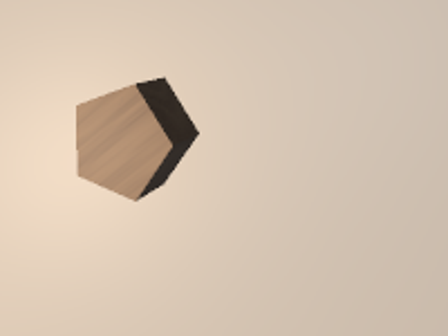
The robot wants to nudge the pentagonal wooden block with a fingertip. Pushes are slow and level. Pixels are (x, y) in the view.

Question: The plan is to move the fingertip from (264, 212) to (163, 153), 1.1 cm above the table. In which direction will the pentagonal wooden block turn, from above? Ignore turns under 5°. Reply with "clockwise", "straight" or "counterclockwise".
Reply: straight
